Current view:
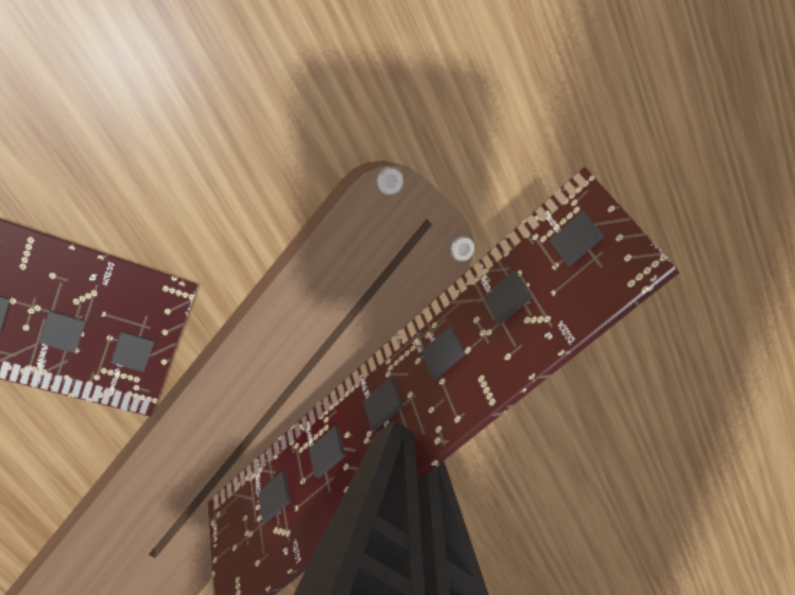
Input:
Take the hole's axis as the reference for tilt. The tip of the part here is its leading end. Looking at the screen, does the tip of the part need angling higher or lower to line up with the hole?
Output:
Lower

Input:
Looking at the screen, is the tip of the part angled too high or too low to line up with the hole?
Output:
Too high

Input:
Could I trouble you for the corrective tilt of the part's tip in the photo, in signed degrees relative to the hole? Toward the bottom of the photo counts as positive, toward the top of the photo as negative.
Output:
+18°

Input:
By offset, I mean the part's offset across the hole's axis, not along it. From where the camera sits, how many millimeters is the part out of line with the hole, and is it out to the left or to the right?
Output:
12.9 mm, to the right

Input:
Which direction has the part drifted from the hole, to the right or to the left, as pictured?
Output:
It has drifted to the right.

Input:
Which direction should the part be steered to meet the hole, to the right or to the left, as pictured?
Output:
It should be steered to the left.

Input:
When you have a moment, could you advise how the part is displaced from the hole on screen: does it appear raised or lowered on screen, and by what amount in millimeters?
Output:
Raised, 17.8 mm

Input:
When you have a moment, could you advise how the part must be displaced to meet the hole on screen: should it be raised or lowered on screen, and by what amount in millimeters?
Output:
Lowered, 17.8 mm

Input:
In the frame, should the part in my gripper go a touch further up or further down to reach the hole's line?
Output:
down

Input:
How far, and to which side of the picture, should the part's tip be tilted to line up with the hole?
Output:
4° to the left

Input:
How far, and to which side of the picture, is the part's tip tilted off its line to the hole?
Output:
4° to the right
